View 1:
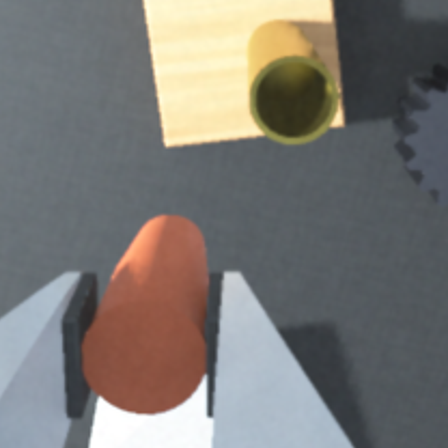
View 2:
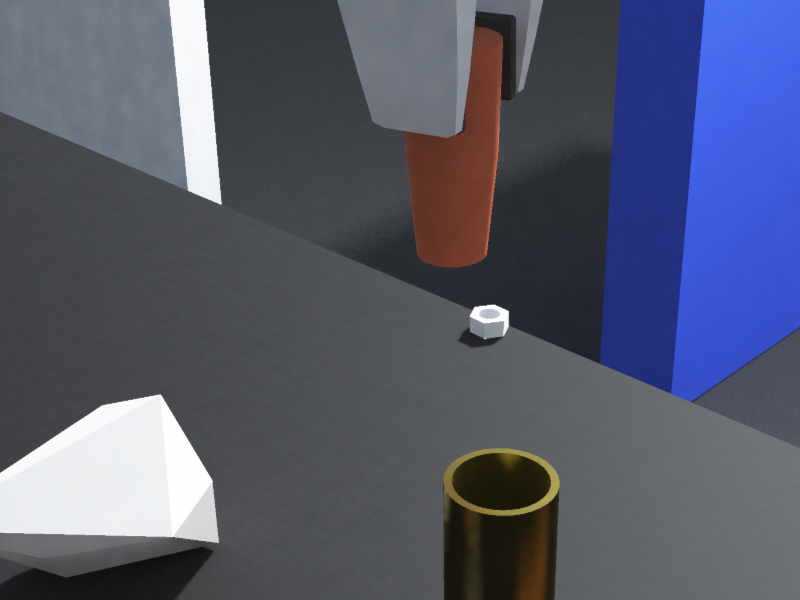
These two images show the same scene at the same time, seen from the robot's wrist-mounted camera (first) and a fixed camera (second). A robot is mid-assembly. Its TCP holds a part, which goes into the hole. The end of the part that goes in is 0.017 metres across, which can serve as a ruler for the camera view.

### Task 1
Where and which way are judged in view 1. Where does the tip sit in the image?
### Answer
(170, 247)
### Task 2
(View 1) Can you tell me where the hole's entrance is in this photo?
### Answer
(293, 100)
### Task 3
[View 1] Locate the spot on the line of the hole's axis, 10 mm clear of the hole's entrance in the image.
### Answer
(296, 109)
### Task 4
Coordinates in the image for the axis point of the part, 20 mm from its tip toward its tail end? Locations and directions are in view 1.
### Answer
(160, 292)
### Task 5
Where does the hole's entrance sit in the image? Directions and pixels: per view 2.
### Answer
(501, 480)
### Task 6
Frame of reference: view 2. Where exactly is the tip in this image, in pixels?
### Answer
(451, 252)
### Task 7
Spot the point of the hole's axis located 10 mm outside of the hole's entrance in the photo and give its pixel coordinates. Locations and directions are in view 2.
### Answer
(502, 433)
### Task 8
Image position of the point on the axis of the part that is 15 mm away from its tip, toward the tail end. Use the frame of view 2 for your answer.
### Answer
(451, 178)
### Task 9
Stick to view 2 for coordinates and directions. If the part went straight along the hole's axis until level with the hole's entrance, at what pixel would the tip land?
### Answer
(452, 383)
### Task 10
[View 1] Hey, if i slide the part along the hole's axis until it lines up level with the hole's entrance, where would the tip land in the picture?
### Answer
(182, 199)
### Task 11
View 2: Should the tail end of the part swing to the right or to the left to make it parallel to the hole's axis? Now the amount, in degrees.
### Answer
0°
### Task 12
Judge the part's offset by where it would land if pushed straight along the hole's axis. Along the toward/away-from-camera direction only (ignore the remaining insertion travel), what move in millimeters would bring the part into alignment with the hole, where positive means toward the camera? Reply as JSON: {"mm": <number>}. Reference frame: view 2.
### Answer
{"mm": 33.2}
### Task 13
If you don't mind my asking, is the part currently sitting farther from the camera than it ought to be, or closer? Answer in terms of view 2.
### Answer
farther
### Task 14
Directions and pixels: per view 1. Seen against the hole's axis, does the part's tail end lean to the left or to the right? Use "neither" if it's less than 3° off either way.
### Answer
neither
